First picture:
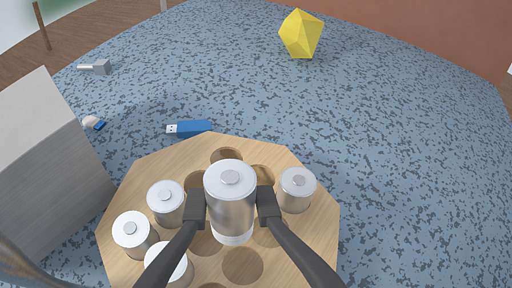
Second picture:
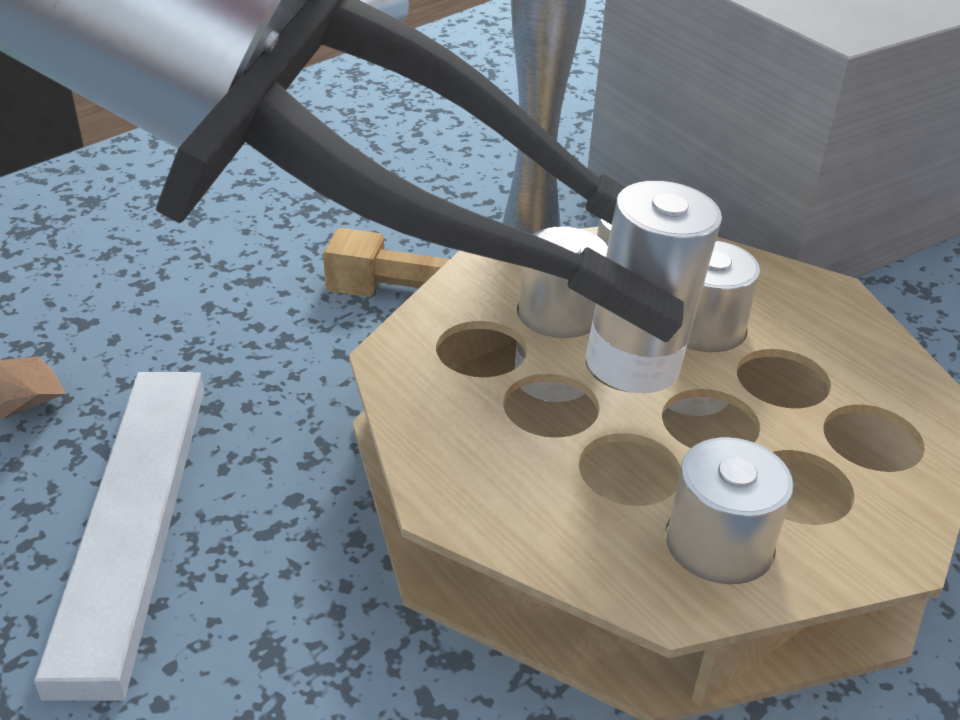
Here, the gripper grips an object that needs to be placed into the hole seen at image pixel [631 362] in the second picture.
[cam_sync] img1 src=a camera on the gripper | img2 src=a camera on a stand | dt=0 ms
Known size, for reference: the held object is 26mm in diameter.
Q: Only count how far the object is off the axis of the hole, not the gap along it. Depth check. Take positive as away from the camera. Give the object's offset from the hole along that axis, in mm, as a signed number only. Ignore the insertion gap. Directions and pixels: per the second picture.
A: -18.9
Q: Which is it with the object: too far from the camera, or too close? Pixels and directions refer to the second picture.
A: Too close to the camera, 18.9 mm.
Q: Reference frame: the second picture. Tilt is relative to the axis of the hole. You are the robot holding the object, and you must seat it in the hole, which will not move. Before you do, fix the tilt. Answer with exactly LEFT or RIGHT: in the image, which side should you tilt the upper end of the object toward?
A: LEFT
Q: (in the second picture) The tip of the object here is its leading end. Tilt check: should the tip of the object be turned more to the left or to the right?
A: right
